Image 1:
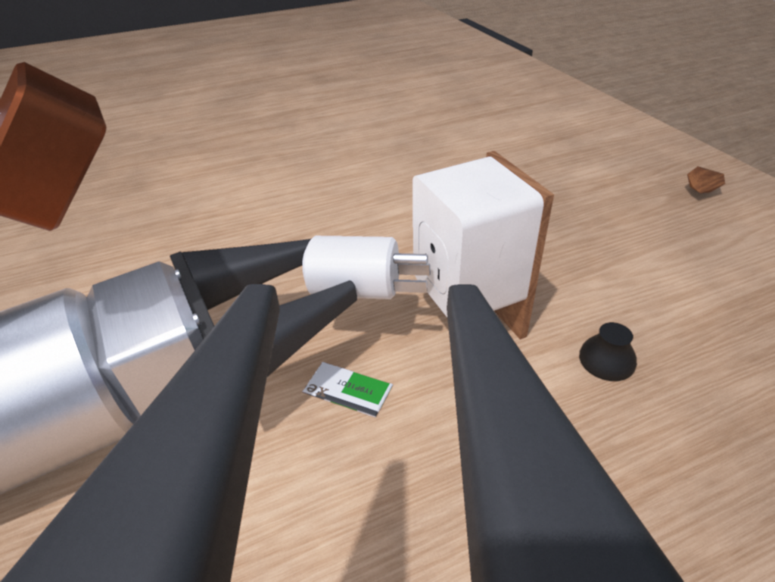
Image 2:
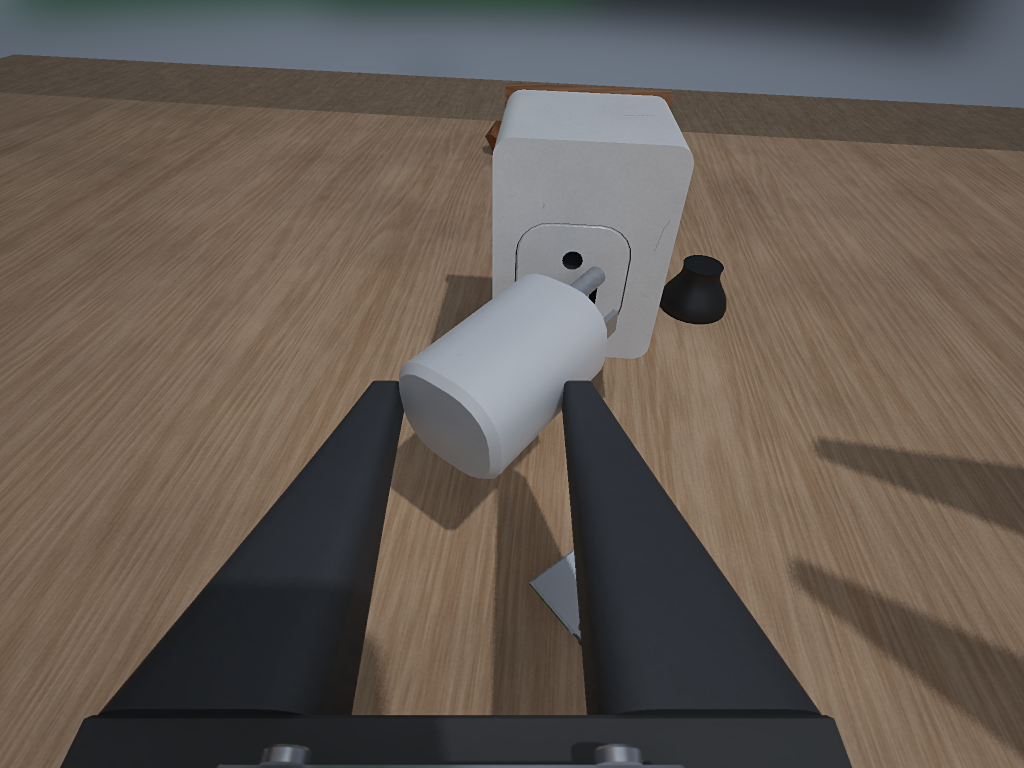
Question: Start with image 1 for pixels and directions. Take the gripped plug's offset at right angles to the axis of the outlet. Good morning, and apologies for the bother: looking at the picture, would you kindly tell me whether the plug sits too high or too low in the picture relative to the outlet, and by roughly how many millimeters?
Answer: Too low, by 4.3 mm
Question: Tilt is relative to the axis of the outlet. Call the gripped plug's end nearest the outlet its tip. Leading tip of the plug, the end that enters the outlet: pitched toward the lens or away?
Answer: Toward the lens
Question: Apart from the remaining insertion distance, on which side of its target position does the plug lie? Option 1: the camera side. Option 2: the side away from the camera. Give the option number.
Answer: 1
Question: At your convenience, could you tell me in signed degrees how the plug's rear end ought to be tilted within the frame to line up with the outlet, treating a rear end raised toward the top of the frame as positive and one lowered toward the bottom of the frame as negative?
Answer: -19°
